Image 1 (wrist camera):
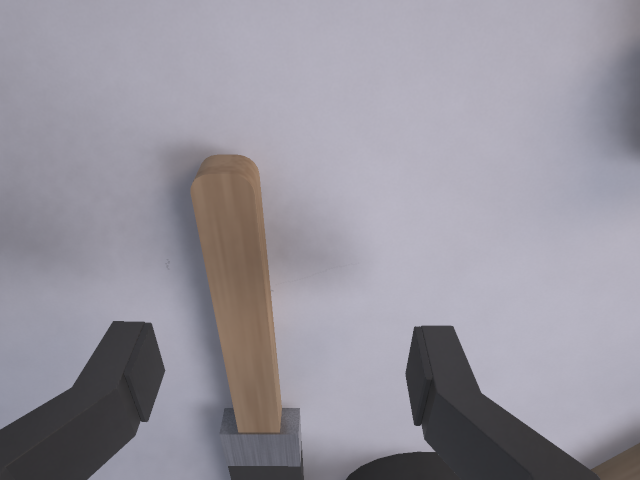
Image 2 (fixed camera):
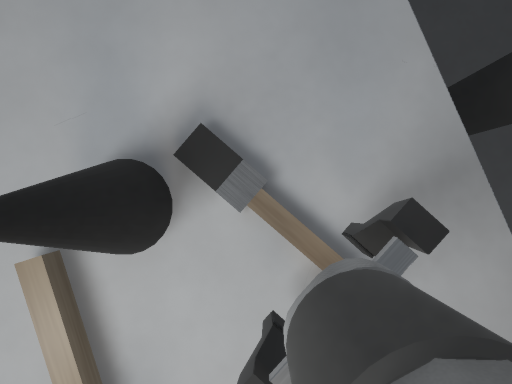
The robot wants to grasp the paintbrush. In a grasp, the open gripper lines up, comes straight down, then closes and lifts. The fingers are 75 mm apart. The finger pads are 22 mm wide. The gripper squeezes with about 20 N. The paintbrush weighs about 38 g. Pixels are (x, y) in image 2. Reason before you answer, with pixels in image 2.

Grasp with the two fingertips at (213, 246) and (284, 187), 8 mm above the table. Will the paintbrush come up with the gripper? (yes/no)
Way in: clear.
The fingers overlap it by 5 mm from their tips.
Width at the pads: 27 mm
Once gripped, the pads press on it head-on.
Weight: about 38 g
Center of mass: (265, 206), 5 mm horizontally from the middle of where it's gripped
The pads can hold that.
Answer: yes
